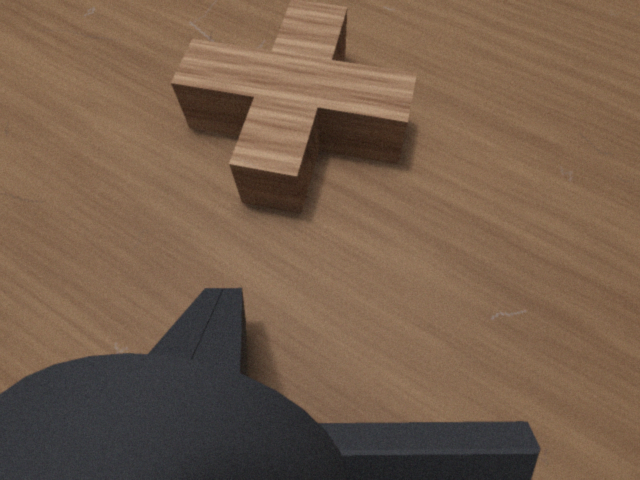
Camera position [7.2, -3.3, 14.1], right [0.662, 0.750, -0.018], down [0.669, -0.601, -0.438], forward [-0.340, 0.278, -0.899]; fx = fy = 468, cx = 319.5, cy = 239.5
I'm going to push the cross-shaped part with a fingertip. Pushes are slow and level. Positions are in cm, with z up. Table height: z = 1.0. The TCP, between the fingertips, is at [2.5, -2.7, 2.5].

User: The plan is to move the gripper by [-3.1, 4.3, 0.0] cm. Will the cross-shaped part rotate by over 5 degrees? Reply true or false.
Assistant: false

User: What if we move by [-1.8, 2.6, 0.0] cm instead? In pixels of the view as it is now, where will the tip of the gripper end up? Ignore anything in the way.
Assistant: [261, 200]

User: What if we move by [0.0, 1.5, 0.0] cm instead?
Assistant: [272, 265]

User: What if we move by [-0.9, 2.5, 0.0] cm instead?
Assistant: [279, 222]

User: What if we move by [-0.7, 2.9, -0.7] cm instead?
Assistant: [296, 231]

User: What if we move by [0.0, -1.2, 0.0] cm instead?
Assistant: [186, 333]
